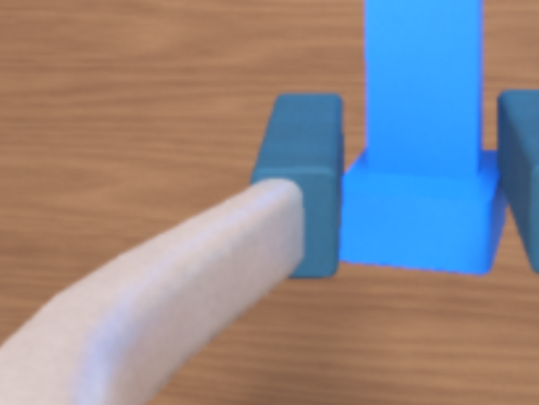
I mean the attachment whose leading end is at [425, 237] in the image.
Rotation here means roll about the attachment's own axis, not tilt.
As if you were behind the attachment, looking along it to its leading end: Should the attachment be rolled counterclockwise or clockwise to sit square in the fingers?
counterclockwise
